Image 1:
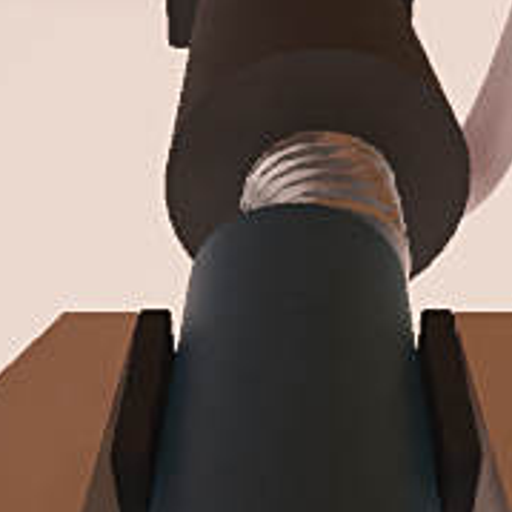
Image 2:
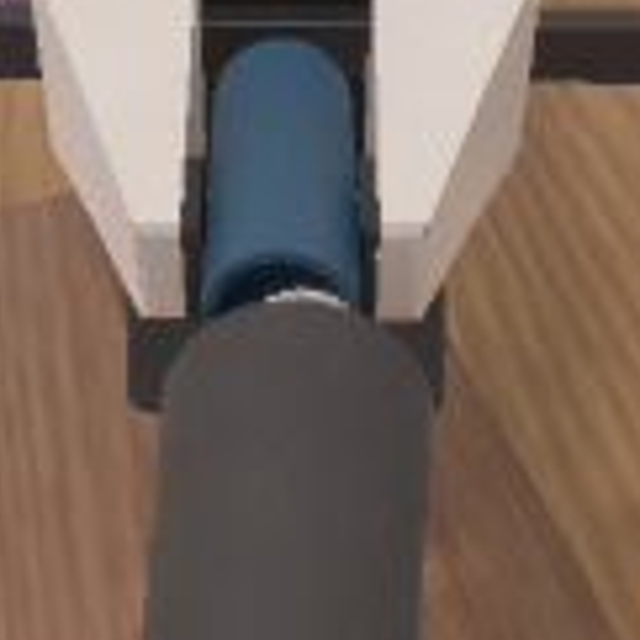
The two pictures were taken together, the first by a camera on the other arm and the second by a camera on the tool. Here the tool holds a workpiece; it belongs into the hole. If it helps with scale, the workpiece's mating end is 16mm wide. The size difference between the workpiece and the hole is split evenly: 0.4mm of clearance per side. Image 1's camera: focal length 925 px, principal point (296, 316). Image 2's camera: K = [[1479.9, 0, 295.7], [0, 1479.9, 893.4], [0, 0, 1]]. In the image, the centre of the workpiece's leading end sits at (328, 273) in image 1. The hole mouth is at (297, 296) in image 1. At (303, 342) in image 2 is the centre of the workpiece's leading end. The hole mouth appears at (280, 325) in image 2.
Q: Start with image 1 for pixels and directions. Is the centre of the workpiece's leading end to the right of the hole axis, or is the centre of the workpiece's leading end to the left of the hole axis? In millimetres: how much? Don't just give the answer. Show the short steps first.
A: Leading end at (328, 273), hole at (297, 296)
Gap along the axis ≈ 3.2 mm
Pushed straight in, it lands at (328, 294)
Its miss has a component of 31.4 px right
Scale that way ≈ 11.19 px/mm
Offset = 31.4 / 11.19 = 2.8 mm
=> Right, 2.8 mm

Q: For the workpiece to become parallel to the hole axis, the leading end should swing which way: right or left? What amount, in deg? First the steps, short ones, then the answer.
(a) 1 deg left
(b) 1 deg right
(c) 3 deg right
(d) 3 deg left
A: Leading end at (328, 273)
50 mm back along its center line: (300, 45)
If it were straight, that would be at (320, 56)
The difference has a component of 20.1 px left
At about 7.47 px/mm, that's 20.1 / 7.47 = 2.7 mm
Its tail end leans asin(2.7 / 50) = 3° that way, so its leading end points right
=> d

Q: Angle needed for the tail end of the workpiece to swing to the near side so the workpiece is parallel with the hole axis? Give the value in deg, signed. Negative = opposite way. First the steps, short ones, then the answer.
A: Leading end at (328, 273)
50 mm back along its center line: (300, 45)
If it were straight, that would be at (320, 56)
The difference has a component of 12.0 px to the near side
At about 7.19 px/mm, that's 12.0 / 7.19 = 1.7 mm
Its tail end leans asin(1.7 / 50) = 2° that way, so its leading end points to the far side
=> -2
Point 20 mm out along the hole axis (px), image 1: (298, 183)
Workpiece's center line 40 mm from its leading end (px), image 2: (284, 584)
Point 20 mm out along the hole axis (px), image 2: (279, 431)
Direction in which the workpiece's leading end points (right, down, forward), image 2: [0.05, -0.84, 0.53]
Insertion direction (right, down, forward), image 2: [0.00, -0.83, 0.56]
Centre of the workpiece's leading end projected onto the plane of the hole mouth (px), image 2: (303, 327)
